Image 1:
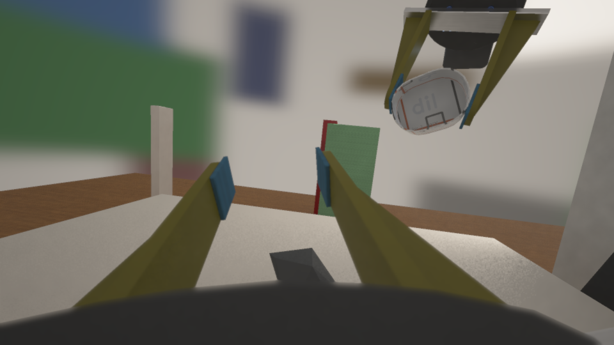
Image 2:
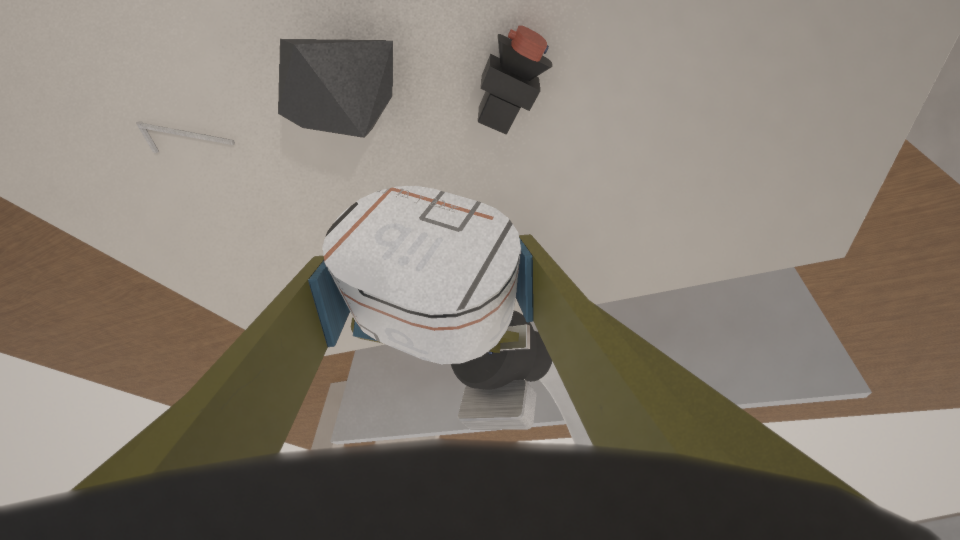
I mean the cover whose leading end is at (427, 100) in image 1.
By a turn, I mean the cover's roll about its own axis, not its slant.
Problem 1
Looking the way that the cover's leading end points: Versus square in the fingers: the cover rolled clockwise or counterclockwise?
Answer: clockwise

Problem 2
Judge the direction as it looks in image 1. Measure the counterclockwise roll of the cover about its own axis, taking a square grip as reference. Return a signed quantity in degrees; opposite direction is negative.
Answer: 32
